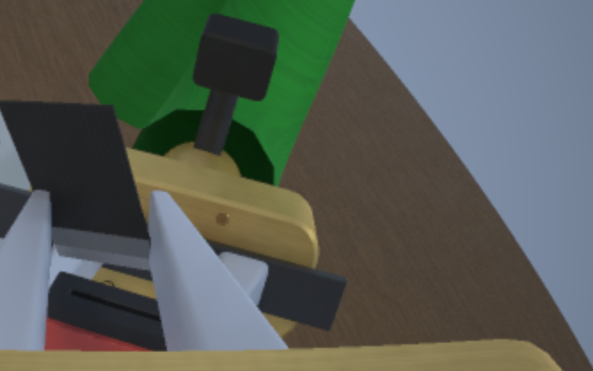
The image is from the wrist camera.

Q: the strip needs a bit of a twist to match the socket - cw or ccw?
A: ccw
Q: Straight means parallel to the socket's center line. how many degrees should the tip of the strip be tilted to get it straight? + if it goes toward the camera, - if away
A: +11°
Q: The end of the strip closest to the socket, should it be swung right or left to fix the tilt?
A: It should be swung left.
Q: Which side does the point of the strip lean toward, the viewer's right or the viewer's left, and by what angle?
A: The viewer's right, 18°
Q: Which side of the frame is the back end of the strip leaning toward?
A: Left
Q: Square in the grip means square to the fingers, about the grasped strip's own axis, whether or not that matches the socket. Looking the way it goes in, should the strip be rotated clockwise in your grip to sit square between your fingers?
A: No
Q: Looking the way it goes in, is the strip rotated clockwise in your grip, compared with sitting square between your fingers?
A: Yes
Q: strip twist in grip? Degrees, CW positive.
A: +23°
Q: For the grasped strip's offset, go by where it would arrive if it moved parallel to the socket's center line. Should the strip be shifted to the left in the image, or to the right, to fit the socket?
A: It should be shifted to the right.
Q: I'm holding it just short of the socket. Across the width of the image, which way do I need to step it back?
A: To the right.
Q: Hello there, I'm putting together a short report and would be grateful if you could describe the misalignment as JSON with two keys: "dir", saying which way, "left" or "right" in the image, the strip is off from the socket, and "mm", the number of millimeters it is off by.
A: {"dir": "left", "mm": 4}
